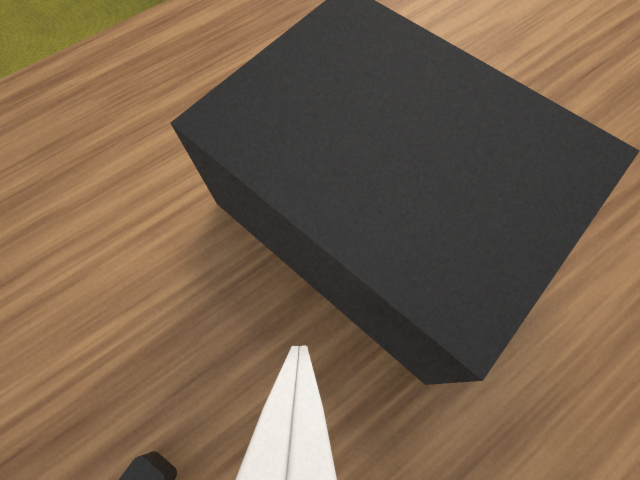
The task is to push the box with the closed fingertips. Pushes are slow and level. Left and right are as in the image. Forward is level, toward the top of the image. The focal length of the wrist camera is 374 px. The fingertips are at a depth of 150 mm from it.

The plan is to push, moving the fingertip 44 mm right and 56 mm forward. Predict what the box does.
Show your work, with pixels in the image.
The push goes from [299, 350] to [397, 223].
In the image, it goes mostly up.
The center of mass is at [385, 182]. Projected to the push's height, it's at [392, 158].
The push's line passes right of the center of mass.
Pushing up, right of the center of mass, turns it counterclockwise.
Answer: It slides, and turns counterclockwise by about 10° (seen from above).
